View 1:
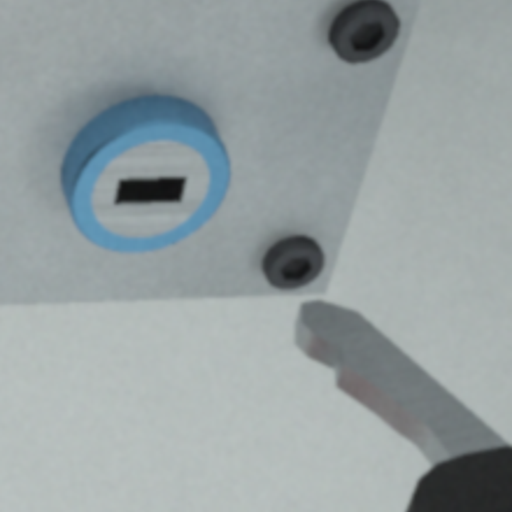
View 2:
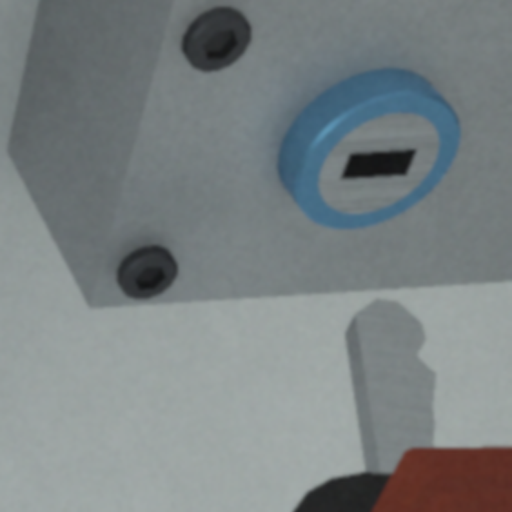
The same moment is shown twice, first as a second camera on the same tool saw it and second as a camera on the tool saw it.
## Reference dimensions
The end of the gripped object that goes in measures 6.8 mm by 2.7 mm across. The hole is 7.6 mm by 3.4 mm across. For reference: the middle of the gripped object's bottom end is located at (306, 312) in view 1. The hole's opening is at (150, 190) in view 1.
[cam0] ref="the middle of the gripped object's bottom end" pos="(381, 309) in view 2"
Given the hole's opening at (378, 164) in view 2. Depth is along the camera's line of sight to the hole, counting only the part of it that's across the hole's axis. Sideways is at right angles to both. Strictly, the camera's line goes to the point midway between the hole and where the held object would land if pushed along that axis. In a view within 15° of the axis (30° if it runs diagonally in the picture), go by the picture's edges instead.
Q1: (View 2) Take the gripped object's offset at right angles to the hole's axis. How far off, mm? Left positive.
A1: 8.1 mm

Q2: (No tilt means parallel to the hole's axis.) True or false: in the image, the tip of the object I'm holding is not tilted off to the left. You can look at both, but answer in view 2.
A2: True

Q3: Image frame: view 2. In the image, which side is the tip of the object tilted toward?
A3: Right
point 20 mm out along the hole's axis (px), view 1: (193, 298)
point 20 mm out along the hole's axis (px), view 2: (460, 264)
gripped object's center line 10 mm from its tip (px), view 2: (393, 373)
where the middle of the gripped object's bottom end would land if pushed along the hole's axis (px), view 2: (287, 181)
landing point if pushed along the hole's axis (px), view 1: (241, 175)
